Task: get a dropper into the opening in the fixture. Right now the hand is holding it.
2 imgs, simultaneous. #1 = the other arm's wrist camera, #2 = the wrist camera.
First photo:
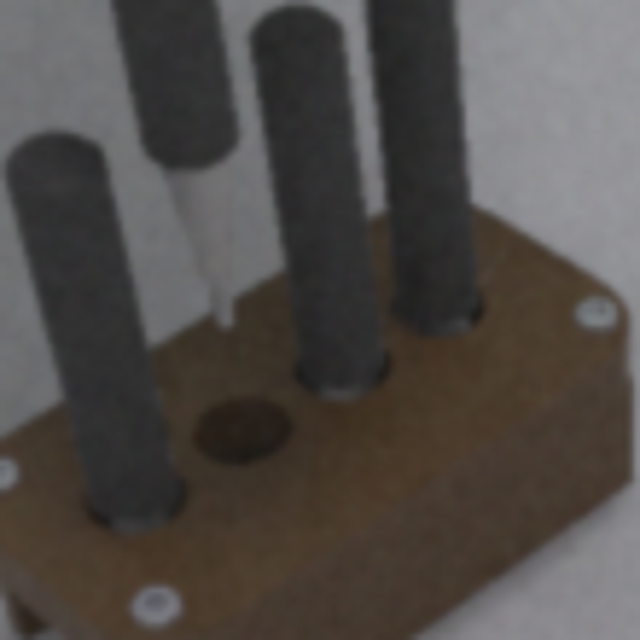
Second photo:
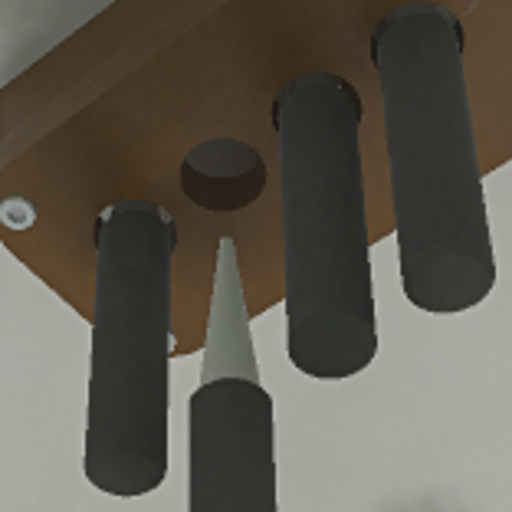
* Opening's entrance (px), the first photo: [242, 430]
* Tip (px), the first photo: [226, 322]
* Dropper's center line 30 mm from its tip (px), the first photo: [180, 86]
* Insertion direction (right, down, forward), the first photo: [0.00, 0.62, 0.78]
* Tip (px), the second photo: [226, 241]
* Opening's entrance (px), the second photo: [223, 175]
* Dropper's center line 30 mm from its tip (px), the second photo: [231, 449]
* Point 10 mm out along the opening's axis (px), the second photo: [223, 227]
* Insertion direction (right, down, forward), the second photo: [0.00, -0.78, 0.62]
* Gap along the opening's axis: 13.7 mm
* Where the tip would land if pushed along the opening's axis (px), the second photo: [225, 169]
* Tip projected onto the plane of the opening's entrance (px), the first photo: [245, 424]
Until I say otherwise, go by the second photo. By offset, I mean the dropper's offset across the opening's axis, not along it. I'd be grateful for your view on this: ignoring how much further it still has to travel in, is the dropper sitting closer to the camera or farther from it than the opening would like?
closer
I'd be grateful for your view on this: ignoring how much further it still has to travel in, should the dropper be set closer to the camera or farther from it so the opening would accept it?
farther
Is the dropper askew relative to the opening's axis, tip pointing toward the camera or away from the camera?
Toward
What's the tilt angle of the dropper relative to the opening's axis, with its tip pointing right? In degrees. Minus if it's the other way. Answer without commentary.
-1
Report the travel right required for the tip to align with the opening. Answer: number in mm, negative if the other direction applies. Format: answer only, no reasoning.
-0.3
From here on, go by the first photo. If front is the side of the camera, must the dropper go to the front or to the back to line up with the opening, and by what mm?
To the front, 0.8 mm.
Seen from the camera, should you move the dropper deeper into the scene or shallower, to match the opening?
Shallower
